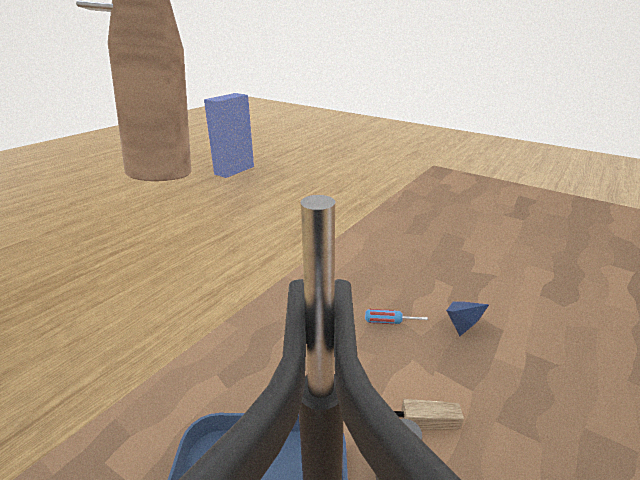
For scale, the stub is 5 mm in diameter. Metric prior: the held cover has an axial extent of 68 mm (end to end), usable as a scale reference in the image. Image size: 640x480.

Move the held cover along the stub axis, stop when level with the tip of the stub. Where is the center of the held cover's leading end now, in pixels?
(160, 177)

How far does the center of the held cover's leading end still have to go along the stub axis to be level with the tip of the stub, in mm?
1 mm

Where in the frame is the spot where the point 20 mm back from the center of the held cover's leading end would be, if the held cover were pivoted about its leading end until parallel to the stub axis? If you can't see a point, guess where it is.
(127, 37)

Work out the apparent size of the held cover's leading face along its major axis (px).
66 px

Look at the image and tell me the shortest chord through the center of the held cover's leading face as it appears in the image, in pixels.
16 px

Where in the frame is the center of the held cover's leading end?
(159, 173)

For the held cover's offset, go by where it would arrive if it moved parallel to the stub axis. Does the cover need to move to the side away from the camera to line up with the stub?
No

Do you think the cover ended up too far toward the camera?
No

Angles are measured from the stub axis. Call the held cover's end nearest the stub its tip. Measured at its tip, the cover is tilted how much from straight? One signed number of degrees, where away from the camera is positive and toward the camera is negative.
-5°

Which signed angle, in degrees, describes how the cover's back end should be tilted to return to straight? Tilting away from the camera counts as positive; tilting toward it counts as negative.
-5°

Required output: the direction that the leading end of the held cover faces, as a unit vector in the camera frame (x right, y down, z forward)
[-0.07, 0.91, 0.40]

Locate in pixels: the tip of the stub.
(317, 201)

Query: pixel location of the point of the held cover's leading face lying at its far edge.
(162, 165)
